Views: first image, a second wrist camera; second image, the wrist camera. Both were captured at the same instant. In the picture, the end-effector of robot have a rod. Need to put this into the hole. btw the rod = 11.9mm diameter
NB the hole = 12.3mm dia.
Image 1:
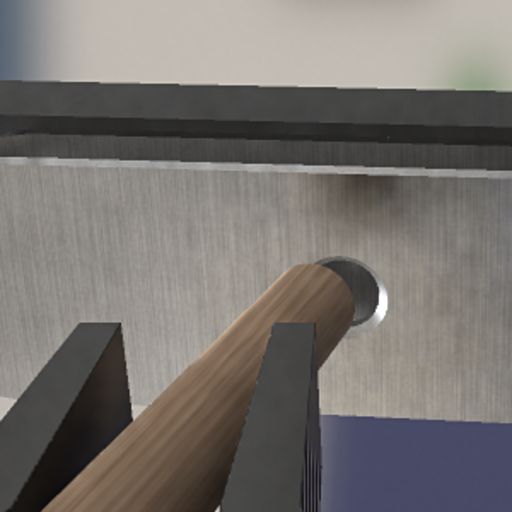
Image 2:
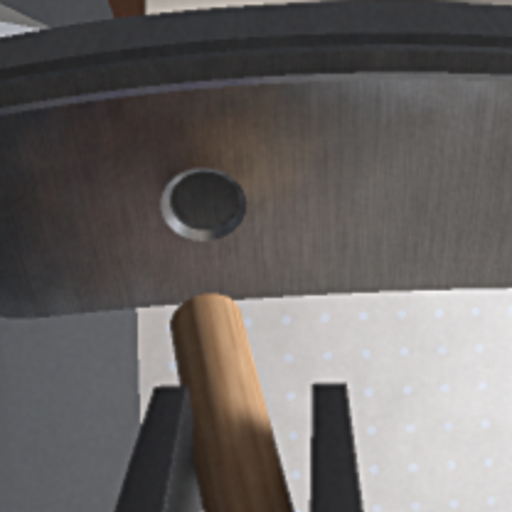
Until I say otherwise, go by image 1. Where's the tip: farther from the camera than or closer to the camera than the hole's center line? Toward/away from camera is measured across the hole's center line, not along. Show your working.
Image 1: tip at (313, 303), hole at (341, 298)
Image 2: tip at (205, 321), hole at (203, 205)
Let g be the gap along the axis, d the offset away from image 1's camera, and s the offset to the right in image 1
s ≈ -3.6 mm
In image 1 it looks 1.9 mm out along the axis: 0.51 g + 0.86 d + 0.02 s = 1.9
In image 2 it looks 18.9 mm out along the axis: 0.51 g - 0.85 d - 0.12 s = 18.9
Solving: g = 20.1 mm, d = -9.6 mm
Answer: Closer
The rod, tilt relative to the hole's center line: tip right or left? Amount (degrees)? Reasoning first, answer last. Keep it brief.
Tip at (313, 303)
30 mm back along its center line: (211, 422)
If it were straight, that would be at (259, 444)
The difference has a component of 53.0 px left
At about 9.38 px/mm, that's 53.0 / 9.38 = 5.7 mm
Its rear end leans asin(5.7 / 30) = 11° that way, so its tip points right
Answer: Right, 11°
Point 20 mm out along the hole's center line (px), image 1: (318, 367)
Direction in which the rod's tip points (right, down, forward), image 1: [0.25, -0.21, 0.95]
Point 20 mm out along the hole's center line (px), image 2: (197, 270)
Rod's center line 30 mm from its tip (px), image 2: (238, 466)
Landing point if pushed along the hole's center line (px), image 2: (210, 252)
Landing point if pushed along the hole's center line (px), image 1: (338, 240)
